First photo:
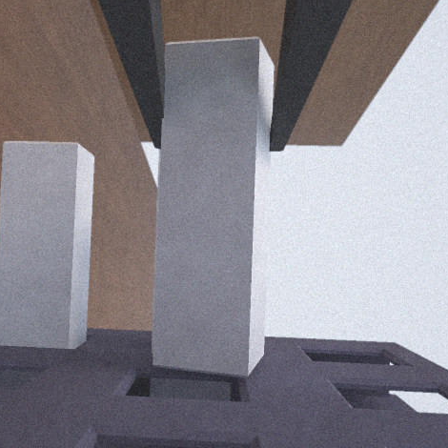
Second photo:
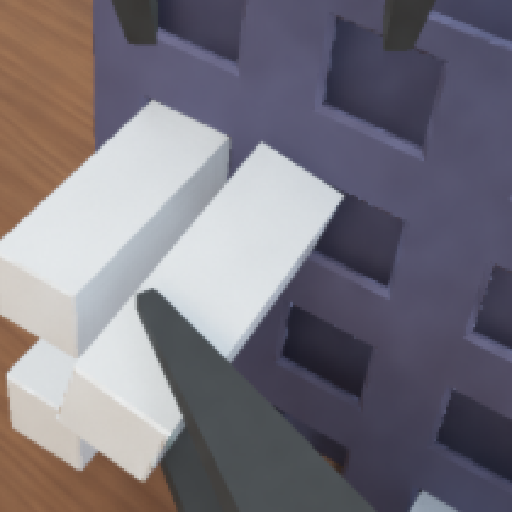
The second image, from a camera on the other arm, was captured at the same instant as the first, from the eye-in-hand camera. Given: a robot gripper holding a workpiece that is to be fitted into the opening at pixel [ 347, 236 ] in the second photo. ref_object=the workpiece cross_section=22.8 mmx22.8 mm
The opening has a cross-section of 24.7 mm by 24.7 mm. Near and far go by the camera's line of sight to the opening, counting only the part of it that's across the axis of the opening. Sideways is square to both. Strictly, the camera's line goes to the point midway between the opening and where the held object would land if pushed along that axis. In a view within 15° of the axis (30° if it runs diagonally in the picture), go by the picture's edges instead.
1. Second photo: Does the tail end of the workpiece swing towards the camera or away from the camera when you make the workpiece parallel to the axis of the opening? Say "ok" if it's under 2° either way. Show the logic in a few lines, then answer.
If it were straight, the workpiece would be seen about 50° from end-on
It's seen about 49° from end-on
Its tail end leans 50 - 49 = 1° towards the camera, so its leading end points away from the camera
Answer: ok
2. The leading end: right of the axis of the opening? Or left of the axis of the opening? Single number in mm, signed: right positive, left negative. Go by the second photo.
-16.9
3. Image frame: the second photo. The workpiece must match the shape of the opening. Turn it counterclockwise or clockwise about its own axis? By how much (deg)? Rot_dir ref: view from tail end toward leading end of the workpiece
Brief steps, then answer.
Across its leading end, its midline runs from (251,171) to (326,220)
Matched to the opening, that would run from (249,178) to (328,213)
So it's rolled about 14° clockwise
Answer: Counterclockwise, 14°
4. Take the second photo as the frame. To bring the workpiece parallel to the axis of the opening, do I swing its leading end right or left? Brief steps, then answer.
Leading end at (288,195)
50 mm back along its center line: (180,335)
If it were straight, that would be at (170,330)
The difference has a component of 10.4 px right
At about 4.69 px/mm, that's 10.4 / 4.69 = 2.2 mm
Its tail end leans asin(2.2 / 50) = 3° that way, so its leading end points left
Answer: Right
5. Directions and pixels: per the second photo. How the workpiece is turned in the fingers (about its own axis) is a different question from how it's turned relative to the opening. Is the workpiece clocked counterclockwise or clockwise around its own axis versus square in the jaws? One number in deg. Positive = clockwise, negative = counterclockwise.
14
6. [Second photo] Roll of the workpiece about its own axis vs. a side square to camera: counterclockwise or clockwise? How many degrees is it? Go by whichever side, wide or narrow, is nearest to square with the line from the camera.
Counterclockwise, 7°
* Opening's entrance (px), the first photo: (184,382)
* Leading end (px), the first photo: (211,361)
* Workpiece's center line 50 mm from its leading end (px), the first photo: (218,161)
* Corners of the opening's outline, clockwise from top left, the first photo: (136,368), (237,373), (242,400), (120,393)
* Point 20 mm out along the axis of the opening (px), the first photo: (187,291)
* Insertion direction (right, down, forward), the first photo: [-0.04, 1.00, -0.07]
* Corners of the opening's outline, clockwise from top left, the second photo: (308,178), (402,224), (385,293), (296,248)
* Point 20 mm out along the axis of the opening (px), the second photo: (305,289)
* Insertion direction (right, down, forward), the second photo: [0.56, -0.57, 0.60]
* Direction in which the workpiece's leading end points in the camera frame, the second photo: [0.52, -0.58, 0.62]
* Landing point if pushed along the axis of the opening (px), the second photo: (292,191)
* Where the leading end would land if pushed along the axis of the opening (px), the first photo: (210,368)
